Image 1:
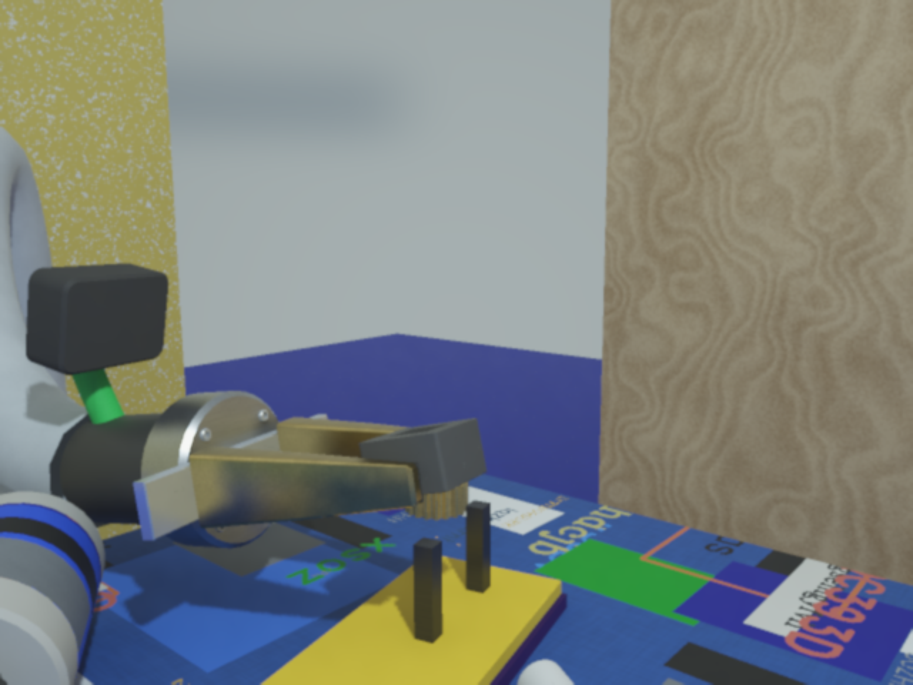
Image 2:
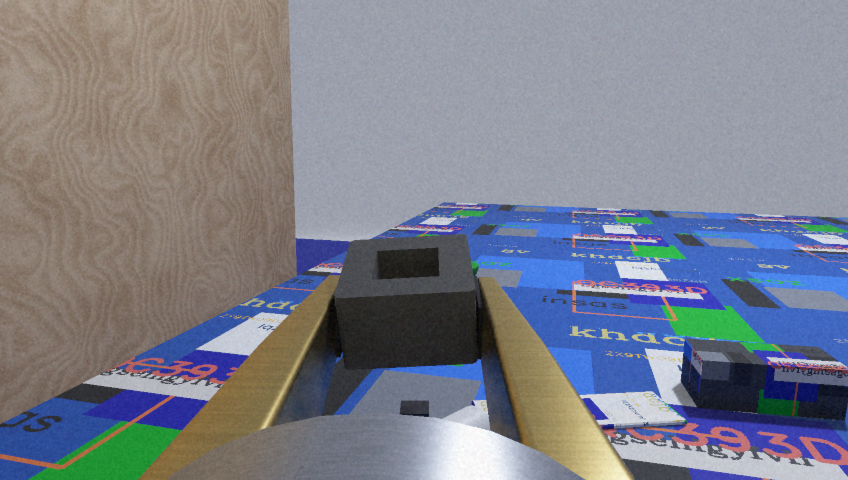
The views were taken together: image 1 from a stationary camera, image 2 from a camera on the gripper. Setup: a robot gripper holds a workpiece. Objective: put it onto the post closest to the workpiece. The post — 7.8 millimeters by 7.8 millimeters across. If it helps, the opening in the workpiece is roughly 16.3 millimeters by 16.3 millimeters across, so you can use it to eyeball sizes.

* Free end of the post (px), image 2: (414, 406)

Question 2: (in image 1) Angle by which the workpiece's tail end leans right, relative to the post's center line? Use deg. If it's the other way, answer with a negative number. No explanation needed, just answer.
-10

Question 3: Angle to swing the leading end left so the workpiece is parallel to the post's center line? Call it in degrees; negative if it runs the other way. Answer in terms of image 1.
+10
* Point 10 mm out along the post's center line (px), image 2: (414, 372)

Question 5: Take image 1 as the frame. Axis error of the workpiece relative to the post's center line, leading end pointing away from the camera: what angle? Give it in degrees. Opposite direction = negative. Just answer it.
-10
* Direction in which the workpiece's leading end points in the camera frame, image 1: [0.19, 0.98, -0.02]
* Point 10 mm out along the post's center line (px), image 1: (427, 516)
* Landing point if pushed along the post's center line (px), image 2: (411, 405)
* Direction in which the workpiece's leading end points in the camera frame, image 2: [0.06, 0.91, 0.41]
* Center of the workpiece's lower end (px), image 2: (412, 330)
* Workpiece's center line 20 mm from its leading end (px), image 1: (419, 430)

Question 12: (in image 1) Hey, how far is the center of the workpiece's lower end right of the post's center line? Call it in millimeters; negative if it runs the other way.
+1.0
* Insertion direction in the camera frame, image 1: [0.00, 0.99, 0.16]
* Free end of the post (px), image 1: (427, 542)
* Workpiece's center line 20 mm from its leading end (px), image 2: (406, 263)
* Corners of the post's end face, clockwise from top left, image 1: (412, 544), (423, 537), (442, 540), (431, 548)

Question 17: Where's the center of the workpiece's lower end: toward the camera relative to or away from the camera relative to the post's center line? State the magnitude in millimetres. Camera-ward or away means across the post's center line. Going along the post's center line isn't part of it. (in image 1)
Away, 0.4 mm

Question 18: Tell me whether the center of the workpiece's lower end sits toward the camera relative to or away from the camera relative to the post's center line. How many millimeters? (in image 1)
Away, 0.4 mm
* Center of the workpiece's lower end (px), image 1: (429, 485)
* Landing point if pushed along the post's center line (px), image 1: (430, 542)
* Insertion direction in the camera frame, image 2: [-0.01, 0.98, 0.18]
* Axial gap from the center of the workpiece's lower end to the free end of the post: 21.6 mm

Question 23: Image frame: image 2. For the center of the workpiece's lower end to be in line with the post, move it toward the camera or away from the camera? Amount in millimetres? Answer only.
Toward, 0.7 mm

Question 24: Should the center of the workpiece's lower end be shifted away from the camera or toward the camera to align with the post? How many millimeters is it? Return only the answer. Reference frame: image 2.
Toward, 0.7 mm
